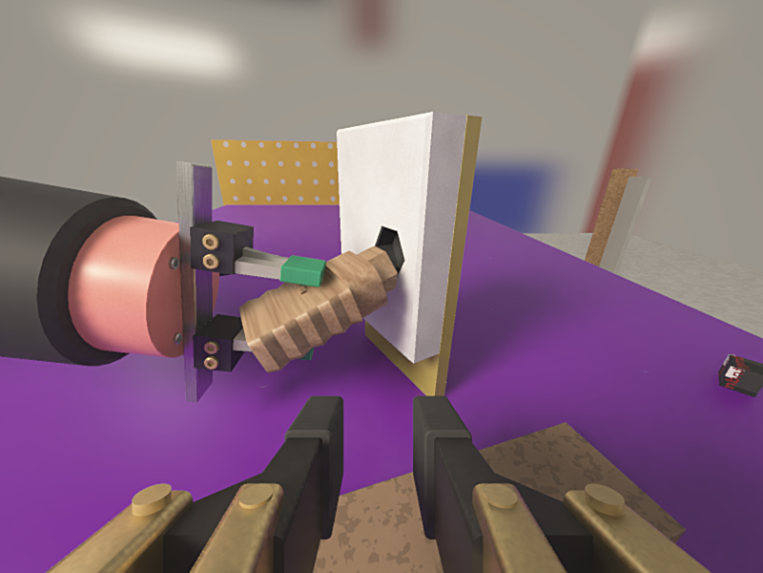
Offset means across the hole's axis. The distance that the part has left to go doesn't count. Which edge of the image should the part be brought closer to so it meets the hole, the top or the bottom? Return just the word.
top
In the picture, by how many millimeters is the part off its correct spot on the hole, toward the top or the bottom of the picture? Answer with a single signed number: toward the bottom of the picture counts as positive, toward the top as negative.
+6.5 mm
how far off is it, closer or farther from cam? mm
closer, 3.3 mm
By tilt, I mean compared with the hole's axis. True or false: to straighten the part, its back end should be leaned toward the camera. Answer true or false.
true
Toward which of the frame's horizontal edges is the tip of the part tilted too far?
Toward the top edge
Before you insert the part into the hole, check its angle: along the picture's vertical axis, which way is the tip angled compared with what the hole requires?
Up
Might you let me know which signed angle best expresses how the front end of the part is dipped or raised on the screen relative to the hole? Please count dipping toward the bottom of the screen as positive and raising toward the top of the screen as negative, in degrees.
-17°
